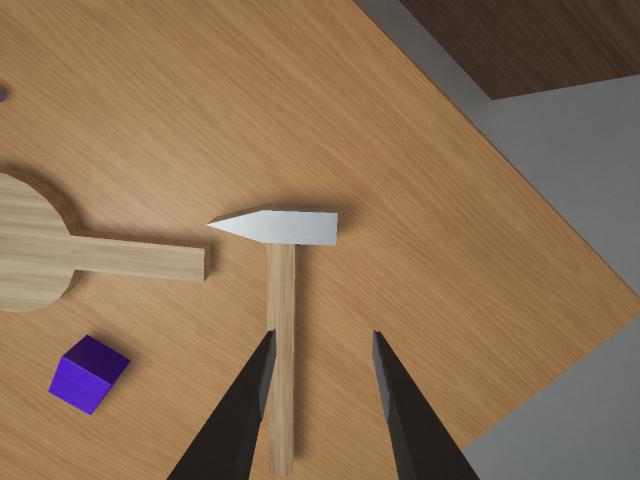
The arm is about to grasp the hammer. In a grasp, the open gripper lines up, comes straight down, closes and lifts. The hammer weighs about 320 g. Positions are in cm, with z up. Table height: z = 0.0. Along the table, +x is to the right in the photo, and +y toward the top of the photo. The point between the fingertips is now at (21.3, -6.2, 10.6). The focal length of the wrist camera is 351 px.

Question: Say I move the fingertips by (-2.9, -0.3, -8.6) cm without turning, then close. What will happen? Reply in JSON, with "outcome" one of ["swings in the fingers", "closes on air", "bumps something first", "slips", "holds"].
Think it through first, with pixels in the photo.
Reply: Open fingertips: (252, 275) and (315, 275)
Their height above the table: 2.0 cm
Way in: clear.
Between the pads: nothing. They close 0.3 cm short of it.
Answer: {"outcome": "closes on air"}
